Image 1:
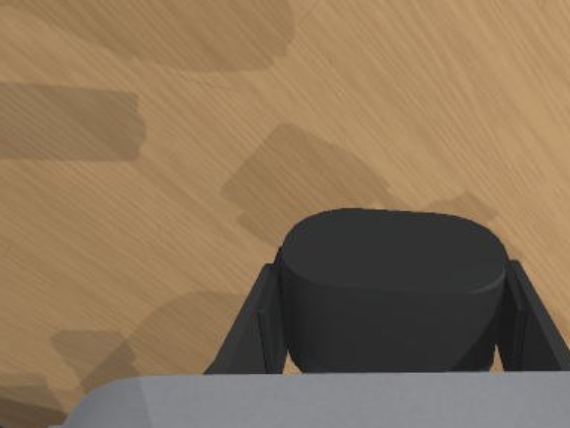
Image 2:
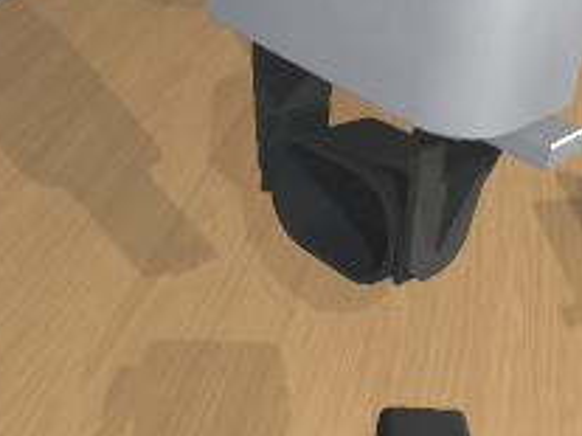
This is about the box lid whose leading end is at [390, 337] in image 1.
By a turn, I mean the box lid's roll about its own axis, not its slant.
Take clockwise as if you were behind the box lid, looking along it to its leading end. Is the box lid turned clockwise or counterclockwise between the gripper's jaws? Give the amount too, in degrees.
5° clockwise
